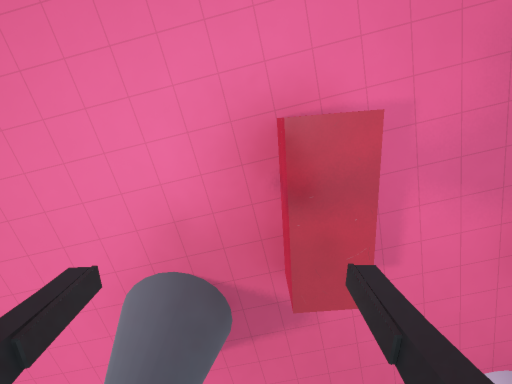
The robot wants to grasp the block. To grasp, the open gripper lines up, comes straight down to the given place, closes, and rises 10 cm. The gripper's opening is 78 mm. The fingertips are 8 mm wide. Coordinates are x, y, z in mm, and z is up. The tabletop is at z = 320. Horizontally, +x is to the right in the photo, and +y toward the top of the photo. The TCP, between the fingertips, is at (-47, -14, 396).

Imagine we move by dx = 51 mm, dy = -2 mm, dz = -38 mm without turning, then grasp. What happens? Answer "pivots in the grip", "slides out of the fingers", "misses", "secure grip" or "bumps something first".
misses

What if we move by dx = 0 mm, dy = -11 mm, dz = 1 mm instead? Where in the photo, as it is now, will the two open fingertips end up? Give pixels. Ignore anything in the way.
(105, 306) and (343, 304)

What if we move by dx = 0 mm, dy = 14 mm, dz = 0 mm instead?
(92, 236) and (350, 235)
